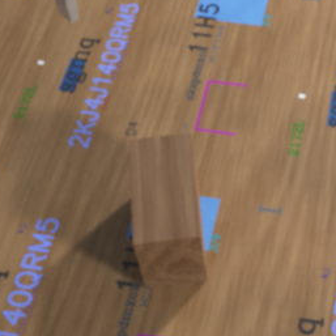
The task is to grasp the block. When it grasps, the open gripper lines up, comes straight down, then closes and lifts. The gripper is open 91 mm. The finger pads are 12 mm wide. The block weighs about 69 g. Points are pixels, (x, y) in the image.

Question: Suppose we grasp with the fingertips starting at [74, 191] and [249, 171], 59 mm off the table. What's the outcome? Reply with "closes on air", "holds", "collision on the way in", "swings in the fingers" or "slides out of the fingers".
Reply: closes on air
